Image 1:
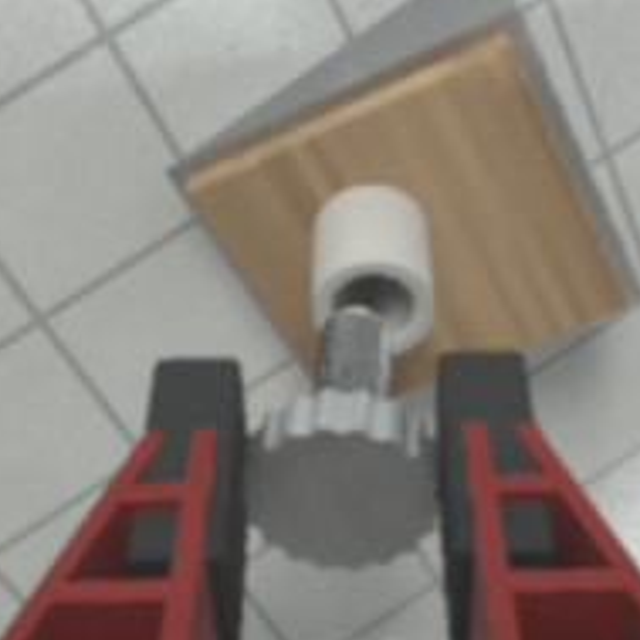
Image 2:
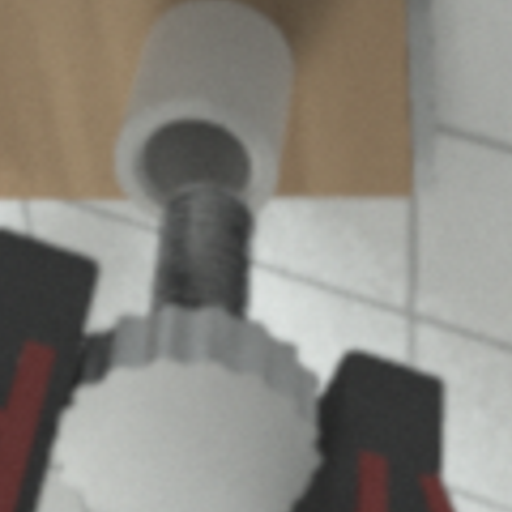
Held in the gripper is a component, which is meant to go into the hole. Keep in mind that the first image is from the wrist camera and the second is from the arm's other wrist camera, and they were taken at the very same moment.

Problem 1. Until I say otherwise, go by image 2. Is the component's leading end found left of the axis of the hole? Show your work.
Leading end at [207, 219], hole at [195, 168]
Gap along the axis ≈ 4.9 mm
Pushed straight in, it lands at [215, 182]
Its miss has a component of 22.0 px right
Scale that way ≈ 12.13 px/mm
Offset = 22.0 / 12.13 = 1.8 mm
=> No
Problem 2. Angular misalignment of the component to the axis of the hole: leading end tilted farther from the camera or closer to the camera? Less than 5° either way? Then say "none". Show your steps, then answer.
Leading end at [207, 219]
20 mm back along its center line: [192, 396]
If it were straight, that would be at [173, 389]
The difference has a component of 3.7 px farther from the camera
At about 9.66 px/mm, that's 3.7 / 9.66 = 0.4 mm
Its back end leans asin(0.4 / 20) = 1° that way, so its leading end points closer to the camera
=> none
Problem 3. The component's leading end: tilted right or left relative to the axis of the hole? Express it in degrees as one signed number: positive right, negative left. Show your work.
Leading end at [207, 219]
20 mm back along its center line: [192, 396]
If it were straight, that would be at [173, 389]
The difference has a component of 20.1 px right
At about 13.75 px/mm, that's 20.1 / 13.75 = 1.5 mm
Its back end leans asin(1.5 / 20) = 4° that way, so its leading end points left
=> -4
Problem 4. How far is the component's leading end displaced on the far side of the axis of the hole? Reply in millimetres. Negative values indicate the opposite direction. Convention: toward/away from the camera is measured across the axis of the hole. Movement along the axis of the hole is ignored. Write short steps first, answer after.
Image 2: leading end at [207, 219], hole at [195, 168]
Image 1: leading end at [356, 335], hole at [373, 311]
Let g be the gap along the axis, d the offset away from image 2's camera, and s the offset to the right in image 2
s ≈ 1.8 mm
In image 2 it looks 3.7 mm out along the axis: 0.61 g + 0.79 d - 0.01 s = 3.7
In image 1 it looks 2.5 mm out along the axis: 0.61 g - 0.78 d + 0.11 s = 2.5
Solving: g = 4.9 mm, d = 0.9 mm
=> 0.9
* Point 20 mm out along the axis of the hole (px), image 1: [378, 433]
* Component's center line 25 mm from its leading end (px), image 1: [340, 497]
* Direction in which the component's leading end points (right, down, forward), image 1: [0.06, -0.67, 0.74]
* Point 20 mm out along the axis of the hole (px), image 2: [160, 330]
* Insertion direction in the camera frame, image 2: [0.06, -0.71, 0.70]
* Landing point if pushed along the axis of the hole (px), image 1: [356, 307]
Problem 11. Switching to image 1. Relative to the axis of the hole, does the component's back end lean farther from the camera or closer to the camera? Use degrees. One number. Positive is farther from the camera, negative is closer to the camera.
0
